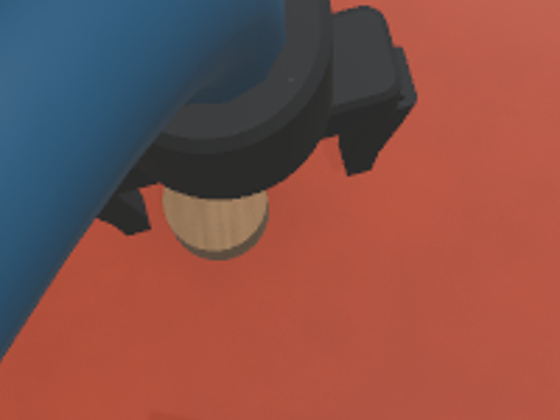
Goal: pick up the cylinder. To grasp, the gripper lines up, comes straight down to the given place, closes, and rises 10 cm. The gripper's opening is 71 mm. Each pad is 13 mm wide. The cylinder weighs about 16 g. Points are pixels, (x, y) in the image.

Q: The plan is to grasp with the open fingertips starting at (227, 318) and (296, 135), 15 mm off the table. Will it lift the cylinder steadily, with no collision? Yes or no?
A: No
